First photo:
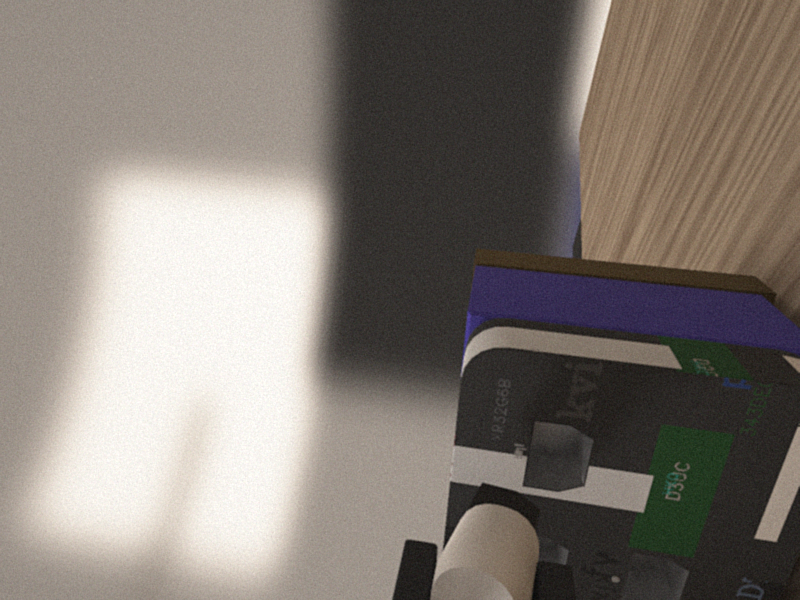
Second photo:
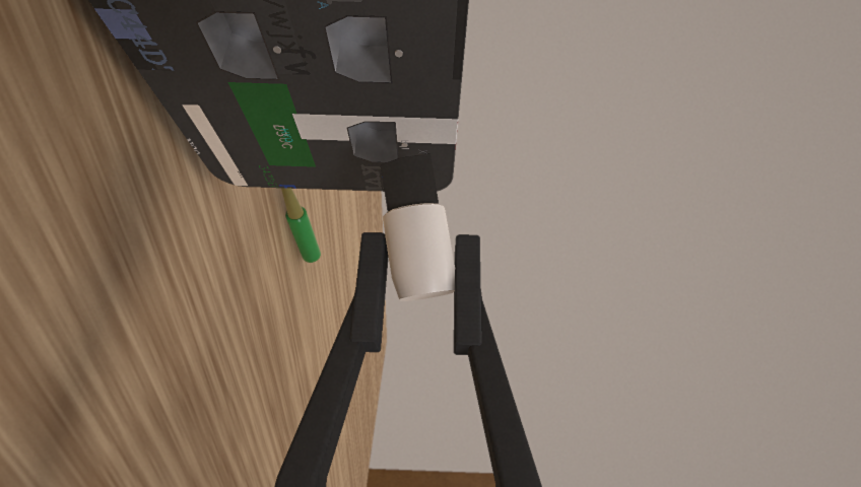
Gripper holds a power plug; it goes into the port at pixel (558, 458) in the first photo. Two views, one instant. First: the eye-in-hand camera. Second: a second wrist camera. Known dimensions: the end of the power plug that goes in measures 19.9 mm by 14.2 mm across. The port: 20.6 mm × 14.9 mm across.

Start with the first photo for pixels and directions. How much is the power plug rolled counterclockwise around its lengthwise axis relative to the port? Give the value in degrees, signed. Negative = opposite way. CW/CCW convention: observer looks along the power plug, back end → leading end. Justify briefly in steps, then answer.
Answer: Across its leading end, its midline runs from [477, 520] to [536, 536]
Matched to the port, that would run from [477, 519] to [536, 537]
So it's rolled about 1° counterclockwise
So: +1
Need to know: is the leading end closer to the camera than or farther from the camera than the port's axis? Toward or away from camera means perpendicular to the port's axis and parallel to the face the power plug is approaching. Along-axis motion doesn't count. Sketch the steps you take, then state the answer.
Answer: The first photo: leading end at [506, 528], port at [558, 458]
The second photo: leading end at [406, 168], port at [373, 143]
Let g be the gap along the axis, d the offset away from the first photo's camera, and s the offset to the right in the first photo
s ≈ -13.7 mm
In the first photo it looks 15.5 mm out along the axis: 0.61 g + 0.79 d + 0.06 s = 15.5
In the second photo it looks 6.1 mm out along the axis: 0.79 g - 0.58 d + 0.21 s = 6.1
Solving: g = 16.9 mm, d = 7.6 mm
So: Farther
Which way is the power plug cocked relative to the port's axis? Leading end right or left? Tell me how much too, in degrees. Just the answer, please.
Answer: Right, 8°
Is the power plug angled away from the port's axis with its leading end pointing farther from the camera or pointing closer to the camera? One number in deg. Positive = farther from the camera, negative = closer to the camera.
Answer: +18
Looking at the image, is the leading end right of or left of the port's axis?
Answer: Left
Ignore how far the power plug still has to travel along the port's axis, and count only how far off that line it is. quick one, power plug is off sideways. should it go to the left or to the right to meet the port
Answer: to the right
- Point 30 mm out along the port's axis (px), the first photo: [570, 548]
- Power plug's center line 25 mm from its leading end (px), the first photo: [485, 585]
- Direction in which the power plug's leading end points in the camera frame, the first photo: [0.35, -0.07, 0.93]
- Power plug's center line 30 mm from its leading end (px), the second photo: [422, 268]
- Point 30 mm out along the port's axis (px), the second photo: [365, 222]
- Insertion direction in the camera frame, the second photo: [0.03, -0.89, 0.45]
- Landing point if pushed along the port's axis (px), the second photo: [409, 124]
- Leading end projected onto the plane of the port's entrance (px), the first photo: [506, 481]
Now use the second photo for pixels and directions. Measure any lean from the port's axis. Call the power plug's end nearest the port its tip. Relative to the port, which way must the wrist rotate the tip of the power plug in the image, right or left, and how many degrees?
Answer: Right, 13 degrees
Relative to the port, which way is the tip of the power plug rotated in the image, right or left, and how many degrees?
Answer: Left, 13 degrees
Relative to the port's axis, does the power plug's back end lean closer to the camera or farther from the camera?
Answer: Farther
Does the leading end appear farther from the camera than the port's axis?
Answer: No
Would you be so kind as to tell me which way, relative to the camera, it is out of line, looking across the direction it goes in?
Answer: Toward the camera
